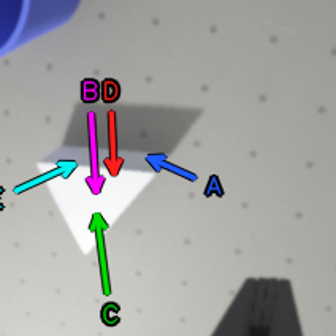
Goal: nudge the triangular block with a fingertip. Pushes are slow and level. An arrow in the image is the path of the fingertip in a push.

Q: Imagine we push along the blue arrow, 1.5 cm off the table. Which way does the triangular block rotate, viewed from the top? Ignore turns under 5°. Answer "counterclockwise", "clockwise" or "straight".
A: counterclockwise

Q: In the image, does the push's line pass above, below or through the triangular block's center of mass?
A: Above it

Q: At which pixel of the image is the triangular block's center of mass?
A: (100, 187)

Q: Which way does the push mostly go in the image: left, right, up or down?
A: left

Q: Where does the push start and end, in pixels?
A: From (194, 177) to (149, 157)
